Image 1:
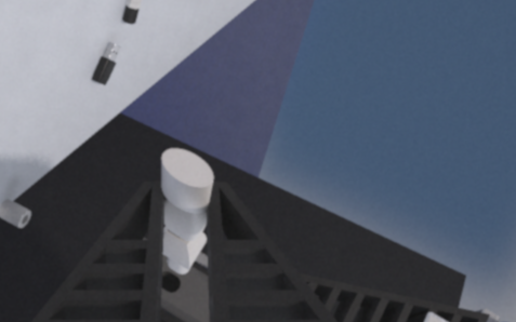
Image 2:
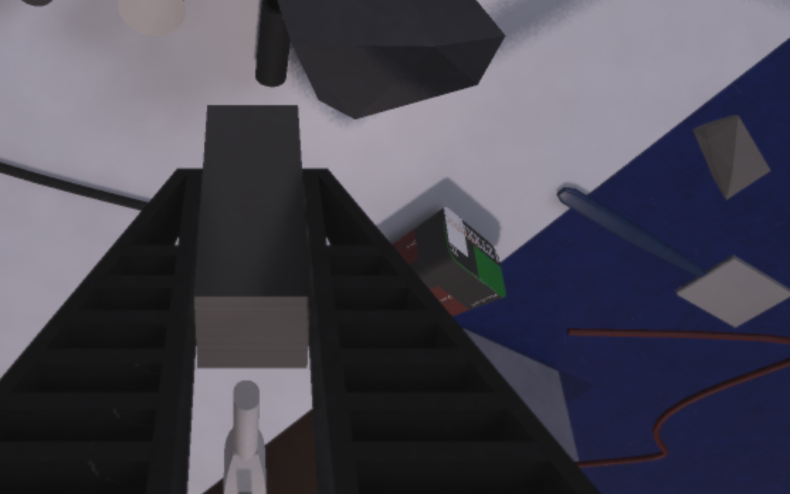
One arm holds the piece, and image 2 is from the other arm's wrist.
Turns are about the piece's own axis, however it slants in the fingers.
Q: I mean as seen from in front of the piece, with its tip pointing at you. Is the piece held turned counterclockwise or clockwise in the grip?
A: Counterclockwise

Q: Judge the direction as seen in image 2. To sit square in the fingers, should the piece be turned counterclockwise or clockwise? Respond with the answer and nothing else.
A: Clockwise

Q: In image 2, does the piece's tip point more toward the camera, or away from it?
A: Toward

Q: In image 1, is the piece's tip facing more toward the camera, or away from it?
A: Away

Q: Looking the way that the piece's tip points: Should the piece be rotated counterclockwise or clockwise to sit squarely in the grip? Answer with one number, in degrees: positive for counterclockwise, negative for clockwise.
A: 31.7
